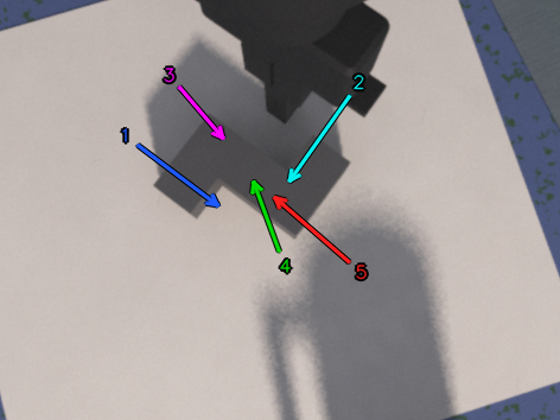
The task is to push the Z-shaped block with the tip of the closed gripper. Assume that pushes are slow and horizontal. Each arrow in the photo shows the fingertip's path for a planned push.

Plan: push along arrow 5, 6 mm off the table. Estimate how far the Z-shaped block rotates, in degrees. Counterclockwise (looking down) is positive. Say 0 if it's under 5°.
0
